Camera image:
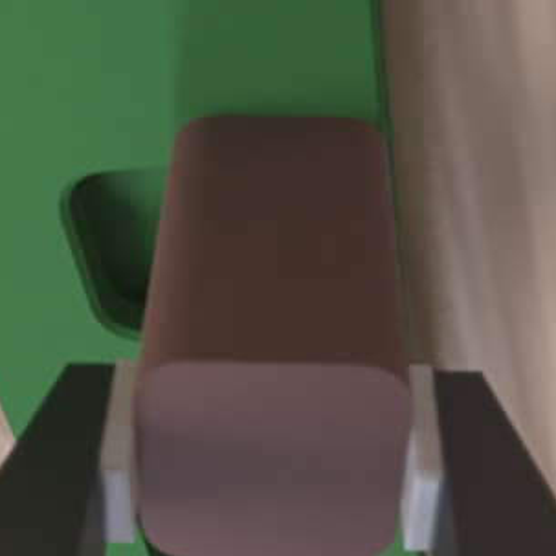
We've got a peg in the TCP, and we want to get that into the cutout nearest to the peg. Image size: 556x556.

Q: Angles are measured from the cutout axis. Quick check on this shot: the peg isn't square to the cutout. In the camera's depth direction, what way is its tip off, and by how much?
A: Away from the camera, 7°

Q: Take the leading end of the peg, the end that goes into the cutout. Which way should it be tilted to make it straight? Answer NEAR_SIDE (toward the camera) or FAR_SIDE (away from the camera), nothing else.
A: NEAR_SIDE

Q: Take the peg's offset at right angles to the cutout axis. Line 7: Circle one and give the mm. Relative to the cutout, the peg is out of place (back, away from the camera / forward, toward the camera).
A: Forward, toward the camera, 10.7 mm

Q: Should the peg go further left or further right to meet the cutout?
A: left

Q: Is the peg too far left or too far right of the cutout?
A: right

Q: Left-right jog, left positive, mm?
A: 10.3 mm

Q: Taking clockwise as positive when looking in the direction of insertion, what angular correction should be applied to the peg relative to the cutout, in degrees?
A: -9°

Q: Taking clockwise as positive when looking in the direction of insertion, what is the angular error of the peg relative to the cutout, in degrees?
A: 9°

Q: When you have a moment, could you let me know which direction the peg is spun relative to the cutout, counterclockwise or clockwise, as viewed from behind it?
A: Clockwise

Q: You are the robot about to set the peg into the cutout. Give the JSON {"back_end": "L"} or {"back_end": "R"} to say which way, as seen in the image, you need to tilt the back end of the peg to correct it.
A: {"back_end": "L"}
